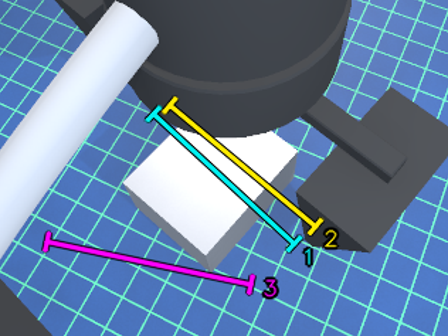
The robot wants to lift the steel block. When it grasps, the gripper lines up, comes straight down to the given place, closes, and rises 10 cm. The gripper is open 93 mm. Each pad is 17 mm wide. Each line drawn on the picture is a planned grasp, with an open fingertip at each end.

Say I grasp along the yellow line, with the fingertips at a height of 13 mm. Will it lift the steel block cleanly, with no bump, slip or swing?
Yes.
